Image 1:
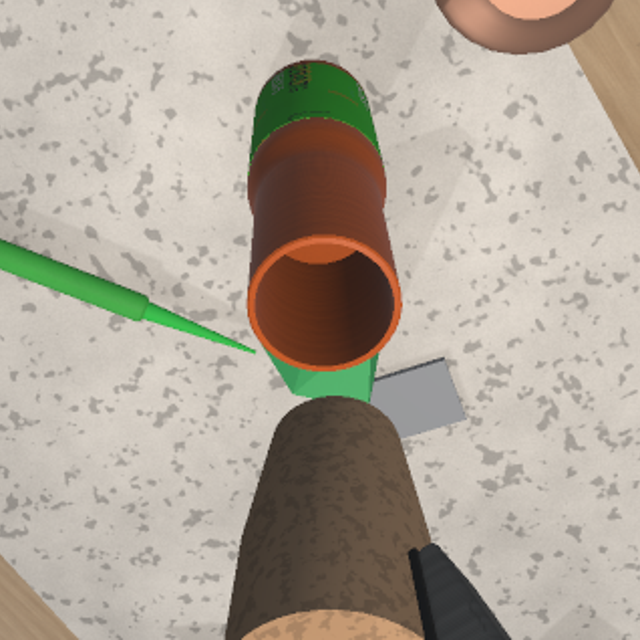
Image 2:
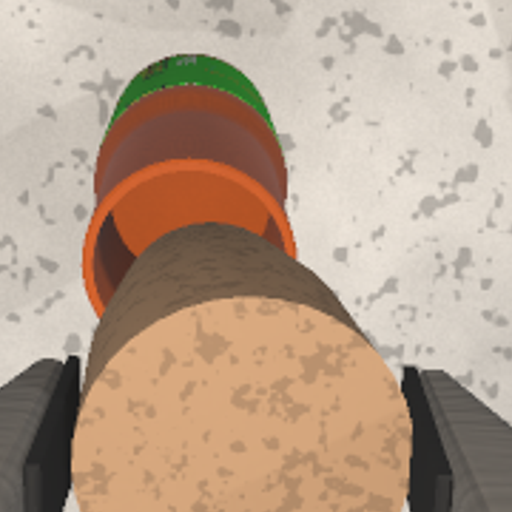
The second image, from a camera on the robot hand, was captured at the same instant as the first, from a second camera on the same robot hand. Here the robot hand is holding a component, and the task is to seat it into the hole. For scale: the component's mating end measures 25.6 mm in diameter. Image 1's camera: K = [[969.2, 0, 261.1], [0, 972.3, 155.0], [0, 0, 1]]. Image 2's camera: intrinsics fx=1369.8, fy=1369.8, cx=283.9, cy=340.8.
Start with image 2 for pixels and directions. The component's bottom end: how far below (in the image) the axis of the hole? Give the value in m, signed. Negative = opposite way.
-0.0040
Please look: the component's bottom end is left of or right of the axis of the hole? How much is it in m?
right, 0.0023 m
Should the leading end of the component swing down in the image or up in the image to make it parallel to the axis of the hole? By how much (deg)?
0 degrees
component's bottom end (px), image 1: (336, 449)
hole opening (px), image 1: (324, 306)
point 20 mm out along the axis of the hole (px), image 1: (328, 367)
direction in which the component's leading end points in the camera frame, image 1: [0.07, -0.39, 0.92]
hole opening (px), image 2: (190, 266)
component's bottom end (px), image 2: (210, 311)
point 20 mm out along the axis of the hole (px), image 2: (189, 308)
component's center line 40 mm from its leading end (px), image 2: (242, 451)
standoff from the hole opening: 0.0354 m
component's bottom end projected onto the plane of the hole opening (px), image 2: (207, 236)
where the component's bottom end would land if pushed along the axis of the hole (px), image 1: (327, 328)
